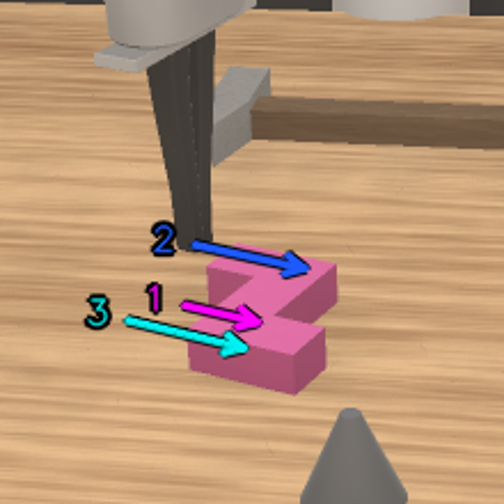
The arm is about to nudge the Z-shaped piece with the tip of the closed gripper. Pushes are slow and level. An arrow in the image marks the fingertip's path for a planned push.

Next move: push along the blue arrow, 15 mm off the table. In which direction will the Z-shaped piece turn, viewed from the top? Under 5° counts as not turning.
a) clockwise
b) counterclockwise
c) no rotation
a
